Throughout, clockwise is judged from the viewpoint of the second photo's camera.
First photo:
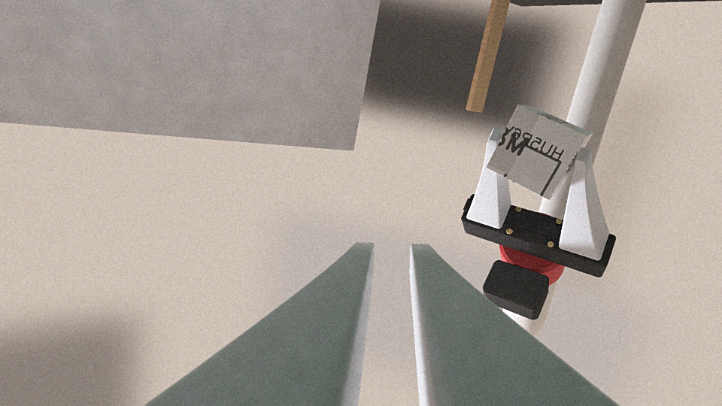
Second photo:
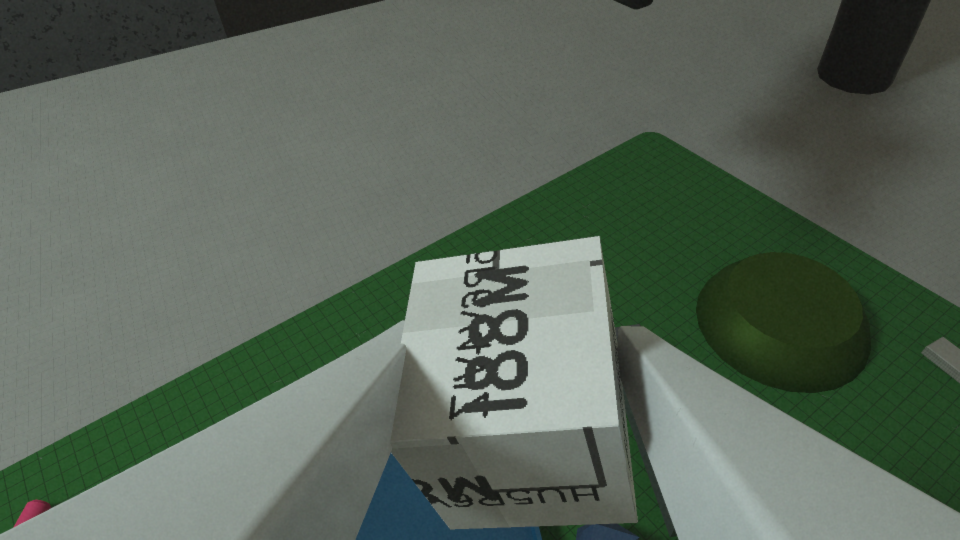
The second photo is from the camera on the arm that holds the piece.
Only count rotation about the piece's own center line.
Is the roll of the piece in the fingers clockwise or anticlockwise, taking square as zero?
Anticlockwise
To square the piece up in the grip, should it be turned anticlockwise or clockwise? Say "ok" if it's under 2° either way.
Clockwise
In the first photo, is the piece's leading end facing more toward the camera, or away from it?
Toward
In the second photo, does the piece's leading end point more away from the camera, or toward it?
Away
